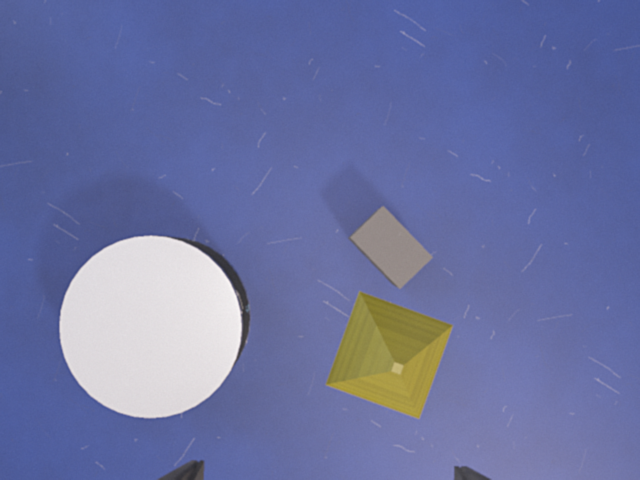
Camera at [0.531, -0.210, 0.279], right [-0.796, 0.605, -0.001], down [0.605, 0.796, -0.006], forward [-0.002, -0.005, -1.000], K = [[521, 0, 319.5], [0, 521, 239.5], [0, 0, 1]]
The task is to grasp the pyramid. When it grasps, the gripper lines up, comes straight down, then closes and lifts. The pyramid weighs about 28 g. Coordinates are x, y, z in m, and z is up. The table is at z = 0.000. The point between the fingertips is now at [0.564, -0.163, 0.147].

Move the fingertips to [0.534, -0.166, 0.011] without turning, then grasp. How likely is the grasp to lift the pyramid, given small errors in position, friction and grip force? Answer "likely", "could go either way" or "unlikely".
unlikely

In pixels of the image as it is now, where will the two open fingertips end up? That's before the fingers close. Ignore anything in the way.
[305, 314] and [428, 316]

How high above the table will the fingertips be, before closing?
0.011 m

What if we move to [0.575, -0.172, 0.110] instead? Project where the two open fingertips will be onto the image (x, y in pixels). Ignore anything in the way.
[185, 417] and [380, 421]

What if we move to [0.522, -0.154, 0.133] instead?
[354, 379] and [579, 384]
